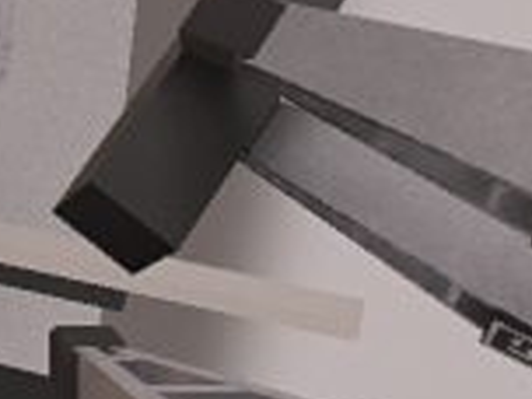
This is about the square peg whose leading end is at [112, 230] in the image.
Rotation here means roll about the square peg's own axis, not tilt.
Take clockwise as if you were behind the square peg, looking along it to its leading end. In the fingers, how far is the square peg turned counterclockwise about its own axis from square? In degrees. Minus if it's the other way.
28
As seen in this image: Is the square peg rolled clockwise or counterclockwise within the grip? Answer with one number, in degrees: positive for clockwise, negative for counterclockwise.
28
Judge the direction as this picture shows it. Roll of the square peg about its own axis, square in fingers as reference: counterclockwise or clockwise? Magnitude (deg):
Clockwise, 28°
